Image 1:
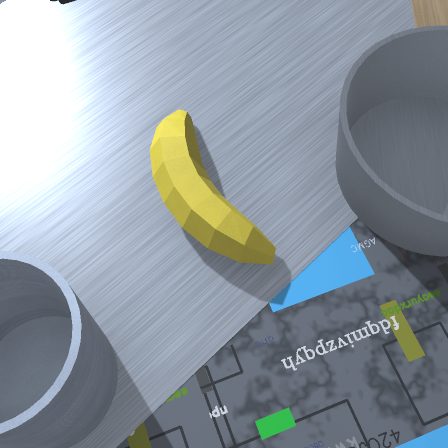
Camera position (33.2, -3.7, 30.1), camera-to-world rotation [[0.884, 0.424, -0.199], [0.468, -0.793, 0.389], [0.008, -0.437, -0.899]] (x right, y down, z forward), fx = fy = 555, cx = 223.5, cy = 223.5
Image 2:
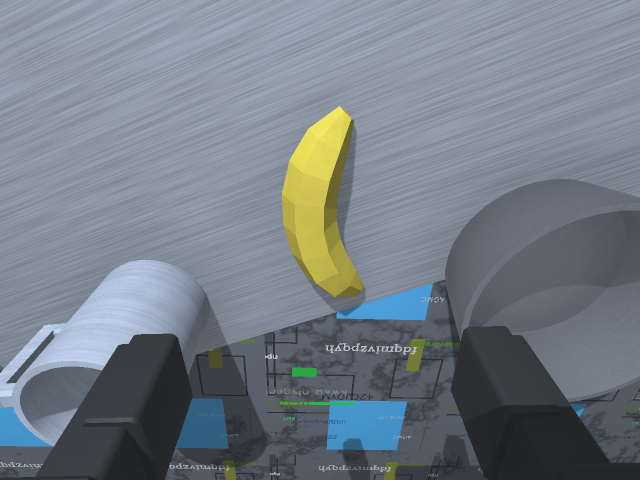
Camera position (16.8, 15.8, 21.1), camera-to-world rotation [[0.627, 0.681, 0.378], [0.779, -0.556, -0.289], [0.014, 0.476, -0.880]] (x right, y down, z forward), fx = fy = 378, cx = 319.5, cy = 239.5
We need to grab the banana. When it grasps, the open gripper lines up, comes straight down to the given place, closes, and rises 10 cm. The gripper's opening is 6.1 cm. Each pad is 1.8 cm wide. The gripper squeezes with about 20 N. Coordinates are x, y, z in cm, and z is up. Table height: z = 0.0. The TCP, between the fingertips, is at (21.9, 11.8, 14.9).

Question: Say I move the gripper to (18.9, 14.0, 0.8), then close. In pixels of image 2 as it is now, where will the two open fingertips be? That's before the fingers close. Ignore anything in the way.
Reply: (253, 99) and (373, 97)

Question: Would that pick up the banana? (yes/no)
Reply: no
